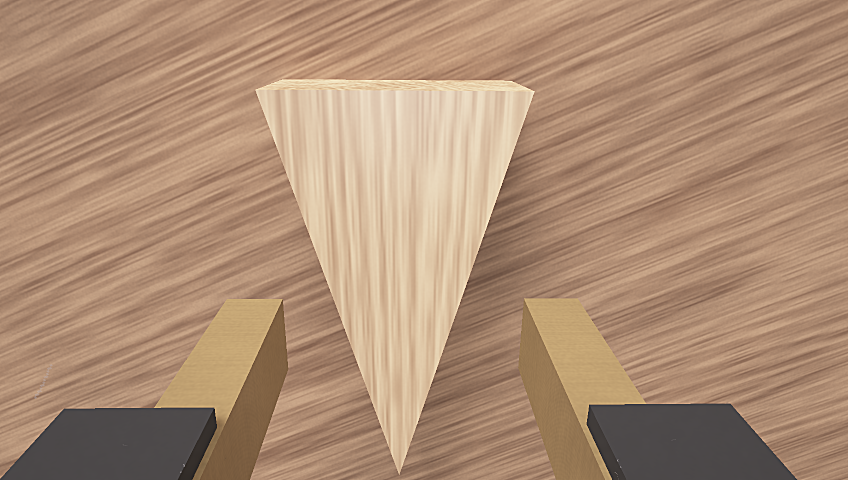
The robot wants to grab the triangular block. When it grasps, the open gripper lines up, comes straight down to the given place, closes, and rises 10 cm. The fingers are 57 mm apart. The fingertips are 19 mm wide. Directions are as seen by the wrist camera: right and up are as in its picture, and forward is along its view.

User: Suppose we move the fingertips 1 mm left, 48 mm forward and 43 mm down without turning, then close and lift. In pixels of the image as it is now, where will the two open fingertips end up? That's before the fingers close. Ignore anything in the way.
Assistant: (319, 439) and (492, 437)

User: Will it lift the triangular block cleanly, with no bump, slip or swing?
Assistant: Yes.

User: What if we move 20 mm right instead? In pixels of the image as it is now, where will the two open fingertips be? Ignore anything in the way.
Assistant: (369, 330) and (600, 330)

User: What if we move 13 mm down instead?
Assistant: (287, 386) and (519, 384)

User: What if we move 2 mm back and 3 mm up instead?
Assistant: (284, 320) and (521, 320)

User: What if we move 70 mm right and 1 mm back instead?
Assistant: (574, 331) and (804, 331)

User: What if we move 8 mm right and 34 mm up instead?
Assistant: (318, 189) and (549, 190)

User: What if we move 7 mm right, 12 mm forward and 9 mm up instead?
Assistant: (324, 288) and (538, 288)

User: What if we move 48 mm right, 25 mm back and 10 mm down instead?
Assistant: (496, 401) and (775, 399)
